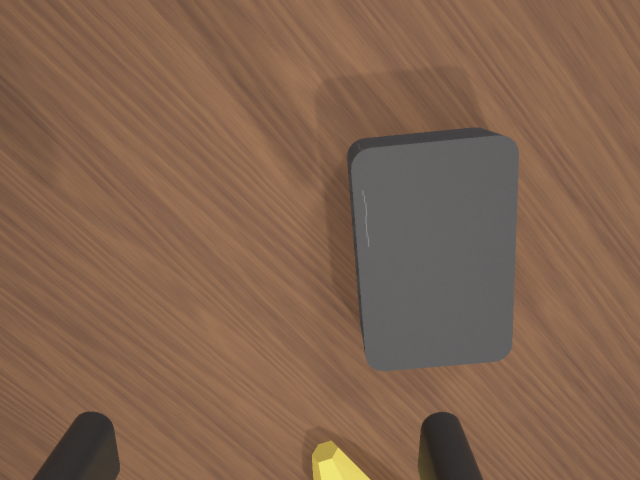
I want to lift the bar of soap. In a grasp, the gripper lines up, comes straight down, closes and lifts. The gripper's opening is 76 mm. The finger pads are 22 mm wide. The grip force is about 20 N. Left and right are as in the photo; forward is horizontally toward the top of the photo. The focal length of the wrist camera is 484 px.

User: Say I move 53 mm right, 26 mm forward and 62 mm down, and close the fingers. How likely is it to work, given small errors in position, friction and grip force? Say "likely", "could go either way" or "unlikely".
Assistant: likely
